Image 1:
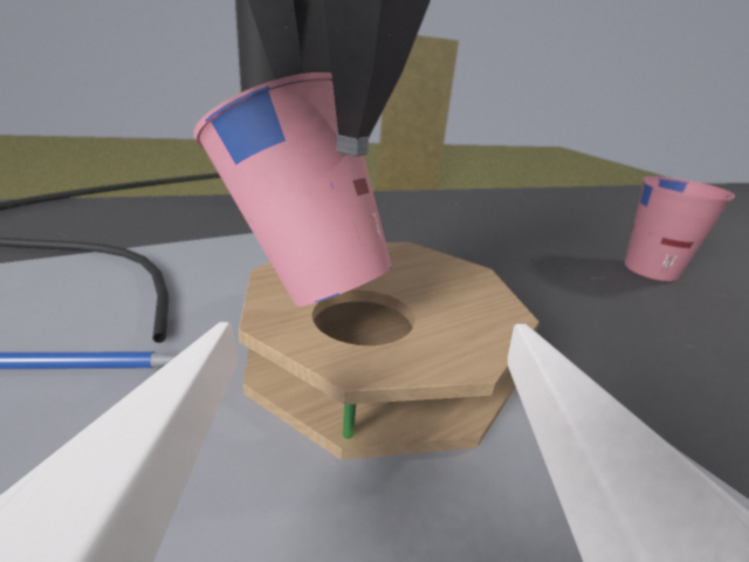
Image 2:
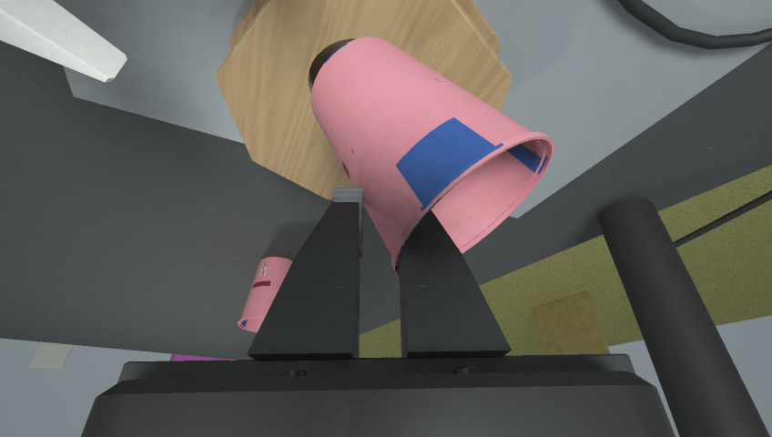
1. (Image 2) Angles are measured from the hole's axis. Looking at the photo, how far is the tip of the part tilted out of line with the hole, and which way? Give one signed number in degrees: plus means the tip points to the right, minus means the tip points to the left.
-32°

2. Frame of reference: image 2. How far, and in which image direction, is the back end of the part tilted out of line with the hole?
32° to the right

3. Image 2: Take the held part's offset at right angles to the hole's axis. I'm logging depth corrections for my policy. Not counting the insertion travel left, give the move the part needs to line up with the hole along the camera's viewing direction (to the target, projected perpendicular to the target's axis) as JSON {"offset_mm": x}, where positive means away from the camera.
{"offset_mm": 15.5}

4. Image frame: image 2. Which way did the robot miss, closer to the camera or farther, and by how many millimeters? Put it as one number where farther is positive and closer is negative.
-15.5 mm

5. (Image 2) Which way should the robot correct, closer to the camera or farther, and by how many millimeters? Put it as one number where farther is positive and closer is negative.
+15.5 mm
